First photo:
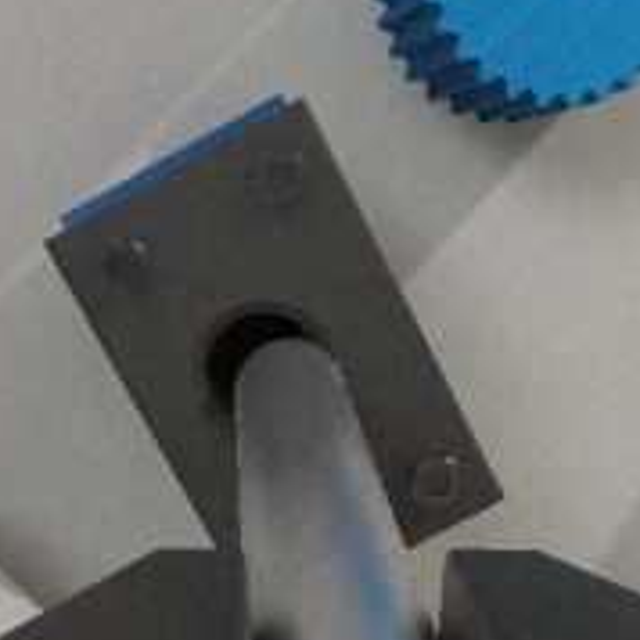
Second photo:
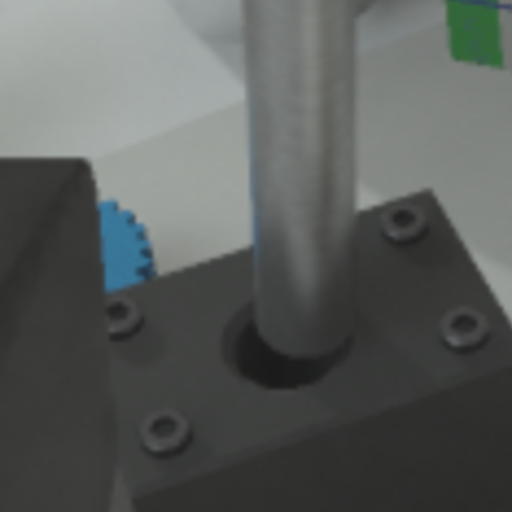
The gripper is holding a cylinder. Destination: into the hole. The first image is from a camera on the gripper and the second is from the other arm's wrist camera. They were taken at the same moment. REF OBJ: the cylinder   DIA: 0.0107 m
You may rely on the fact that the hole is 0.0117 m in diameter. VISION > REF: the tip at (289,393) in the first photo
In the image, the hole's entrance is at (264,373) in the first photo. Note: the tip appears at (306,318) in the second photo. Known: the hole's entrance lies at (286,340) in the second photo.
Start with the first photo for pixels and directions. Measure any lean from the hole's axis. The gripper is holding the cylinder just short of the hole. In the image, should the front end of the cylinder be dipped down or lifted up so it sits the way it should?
down

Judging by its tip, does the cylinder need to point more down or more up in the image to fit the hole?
down

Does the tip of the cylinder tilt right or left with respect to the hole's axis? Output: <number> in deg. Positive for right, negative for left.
1

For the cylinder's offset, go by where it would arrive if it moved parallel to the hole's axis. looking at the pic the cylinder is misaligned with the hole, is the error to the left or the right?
to the right

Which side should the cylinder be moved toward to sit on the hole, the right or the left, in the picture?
left

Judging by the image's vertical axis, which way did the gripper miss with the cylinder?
Down
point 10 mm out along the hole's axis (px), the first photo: (270,389)
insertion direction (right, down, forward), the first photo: [-0.04, -0.25, 0.97]
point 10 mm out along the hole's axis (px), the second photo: (278,276)
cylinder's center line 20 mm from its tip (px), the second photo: (303,190)
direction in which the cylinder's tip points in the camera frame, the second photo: [-0.04, 0.71, 0.71]
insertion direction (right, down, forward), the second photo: [0.03, 0.73, 0.68]
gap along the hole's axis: 0.9 mm
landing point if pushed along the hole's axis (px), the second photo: (306,323)
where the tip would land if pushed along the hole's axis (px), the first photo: (289,391)
